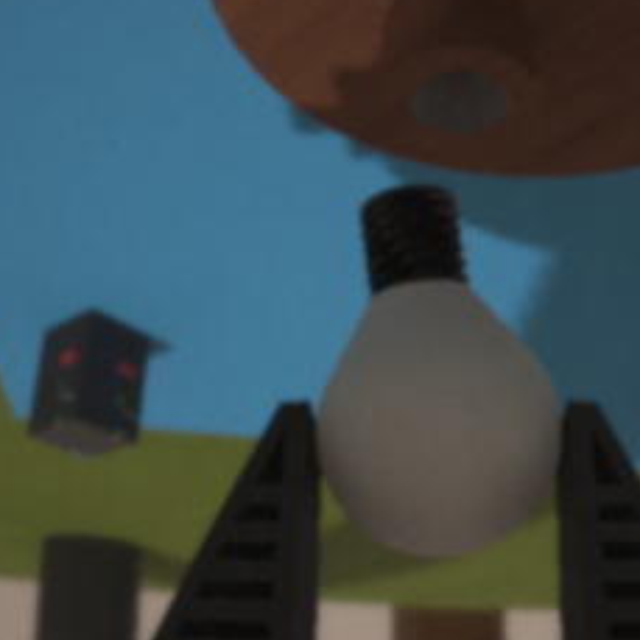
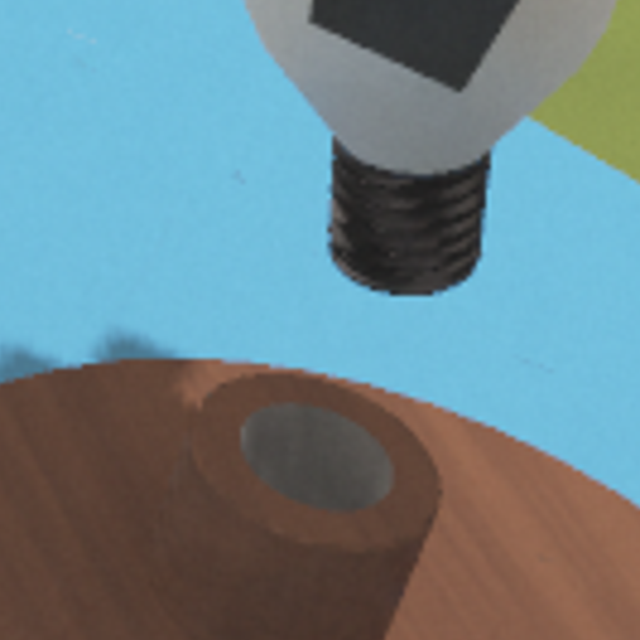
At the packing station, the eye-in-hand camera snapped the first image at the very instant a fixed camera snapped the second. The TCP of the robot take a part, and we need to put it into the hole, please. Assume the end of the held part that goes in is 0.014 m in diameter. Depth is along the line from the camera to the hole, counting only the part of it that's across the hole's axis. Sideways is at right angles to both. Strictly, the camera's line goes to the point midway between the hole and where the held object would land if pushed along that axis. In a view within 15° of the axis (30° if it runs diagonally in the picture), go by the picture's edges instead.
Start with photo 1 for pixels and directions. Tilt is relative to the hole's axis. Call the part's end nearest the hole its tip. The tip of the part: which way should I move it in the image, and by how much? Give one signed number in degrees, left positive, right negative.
-6.6°
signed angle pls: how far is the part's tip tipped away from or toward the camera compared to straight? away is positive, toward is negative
-11.9°
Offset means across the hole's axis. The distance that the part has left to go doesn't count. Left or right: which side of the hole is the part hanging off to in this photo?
left
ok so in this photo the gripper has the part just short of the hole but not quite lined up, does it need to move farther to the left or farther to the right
farther to the right
